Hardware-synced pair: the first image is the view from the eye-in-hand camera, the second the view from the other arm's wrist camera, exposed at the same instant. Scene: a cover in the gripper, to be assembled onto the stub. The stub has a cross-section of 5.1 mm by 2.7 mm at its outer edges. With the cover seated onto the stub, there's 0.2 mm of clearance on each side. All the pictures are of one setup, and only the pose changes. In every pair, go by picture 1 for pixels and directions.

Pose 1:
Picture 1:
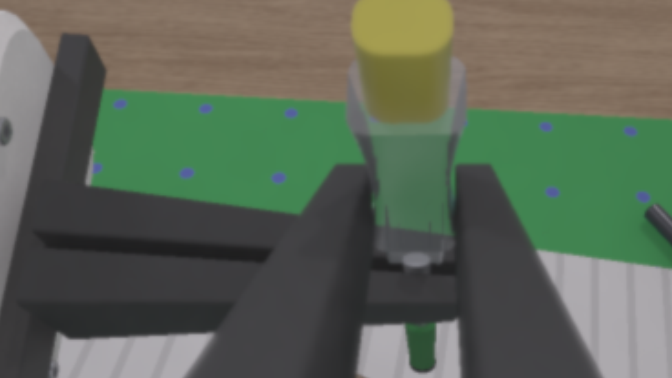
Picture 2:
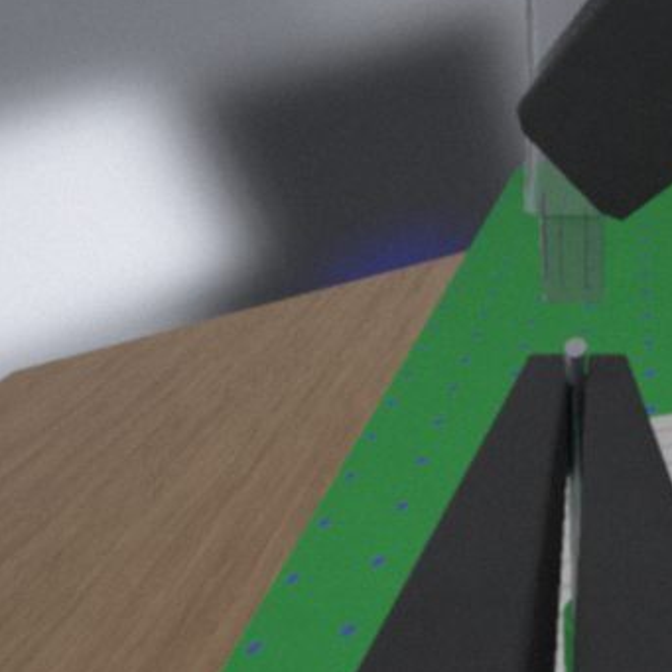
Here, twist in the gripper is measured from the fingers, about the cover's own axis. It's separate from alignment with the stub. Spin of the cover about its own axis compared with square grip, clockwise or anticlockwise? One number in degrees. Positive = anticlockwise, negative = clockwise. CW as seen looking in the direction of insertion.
0
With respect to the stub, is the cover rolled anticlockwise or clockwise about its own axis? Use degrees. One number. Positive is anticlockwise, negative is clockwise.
0
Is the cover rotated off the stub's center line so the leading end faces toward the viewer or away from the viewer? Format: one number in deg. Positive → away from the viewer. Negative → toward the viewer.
0
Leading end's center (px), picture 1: [415, 245]
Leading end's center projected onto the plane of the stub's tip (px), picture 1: [416, 259]
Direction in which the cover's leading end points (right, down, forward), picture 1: [0.02, 0.37, 0.93]
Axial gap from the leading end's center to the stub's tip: 7.9 mm

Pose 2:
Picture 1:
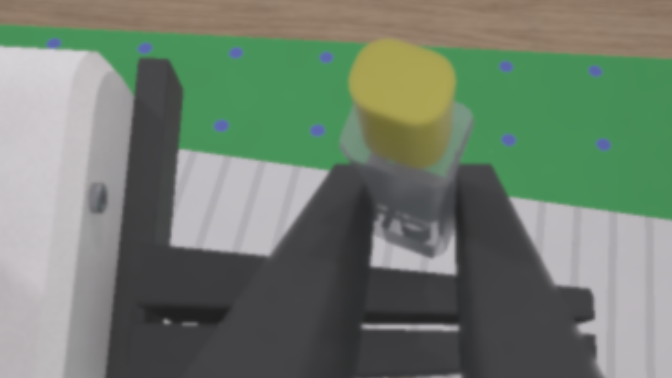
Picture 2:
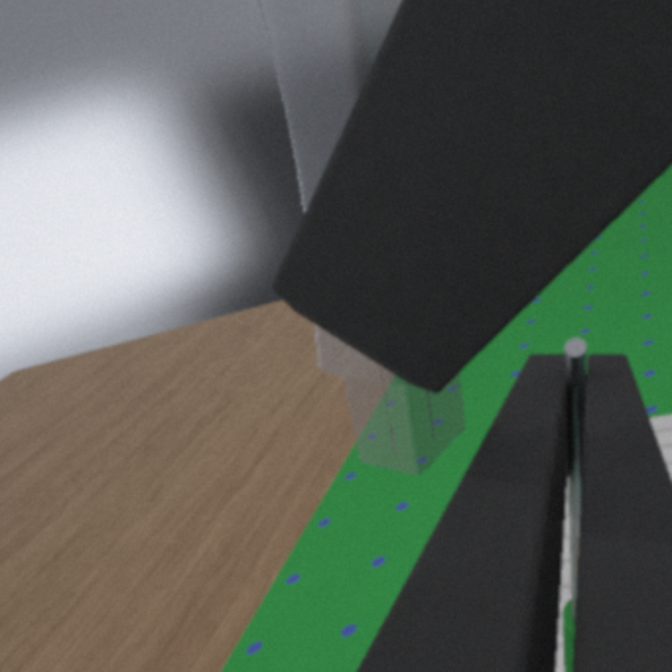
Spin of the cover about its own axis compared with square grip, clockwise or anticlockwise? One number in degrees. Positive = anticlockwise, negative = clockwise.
-20
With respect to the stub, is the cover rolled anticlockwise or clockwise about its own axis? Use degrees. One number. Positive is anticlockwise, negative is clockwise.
-20
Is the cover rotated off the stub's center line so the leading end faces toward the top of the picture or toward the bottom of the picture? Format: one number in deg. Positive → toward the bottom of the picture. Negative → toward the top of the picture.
0
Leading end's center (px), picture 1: [416, 233]
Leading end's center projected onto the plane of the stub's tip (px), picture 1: [416, 233]
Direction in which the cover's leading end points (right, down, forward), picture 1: [0.02, 0.24, 0.97]
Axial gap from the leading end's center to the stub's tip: 0.4 mm

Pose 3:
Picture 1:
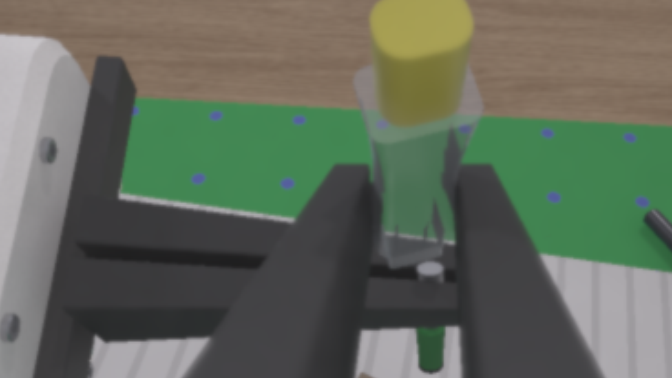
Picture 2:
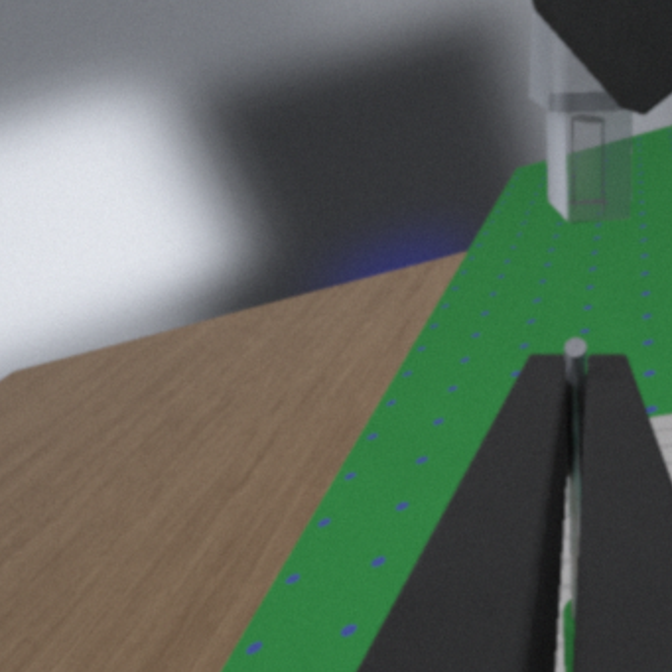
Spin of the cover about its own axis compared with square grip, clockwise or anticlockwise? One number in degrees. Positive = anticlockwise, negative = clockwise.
+16
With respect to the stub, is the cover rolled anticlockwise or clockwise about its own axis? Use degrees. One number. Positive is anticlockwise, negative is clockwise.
+16
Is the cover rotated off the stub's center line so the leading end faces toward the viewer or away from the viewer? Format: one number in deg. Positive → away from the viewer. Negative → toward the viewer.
0
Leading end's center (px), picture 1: [410, 245]
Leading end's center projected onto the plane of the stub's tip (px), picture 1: [413, 276]
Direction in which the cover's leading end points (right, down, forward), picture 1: [-0.02, 0.37, 0.93]
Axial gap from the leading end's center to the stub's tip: 18.5 mm

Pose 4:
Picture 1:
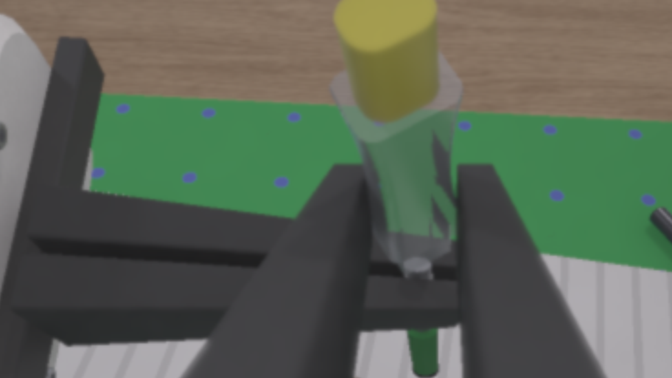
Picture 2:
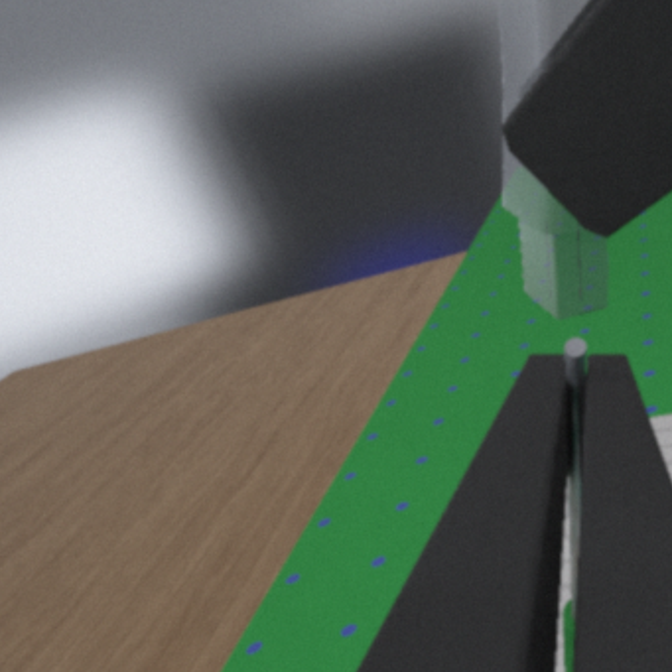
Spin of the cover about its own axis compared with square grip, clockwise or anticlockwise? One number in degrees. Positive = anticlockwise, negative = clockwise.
+30
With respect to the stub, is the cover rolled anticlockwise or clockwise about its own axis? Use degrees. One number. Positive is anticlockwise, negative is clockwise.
+30
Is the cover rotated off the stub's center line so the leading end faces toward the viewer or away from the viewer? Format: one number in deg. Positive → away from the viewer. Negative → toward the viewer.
-1
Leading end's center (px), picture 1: [418, 247]
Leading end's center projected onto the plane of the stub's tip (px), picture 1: [419, 258]
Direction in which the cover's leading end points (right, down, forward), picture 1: [0.05, 0.39, 0.92]
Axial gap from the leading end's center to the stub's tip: 6.2 mm
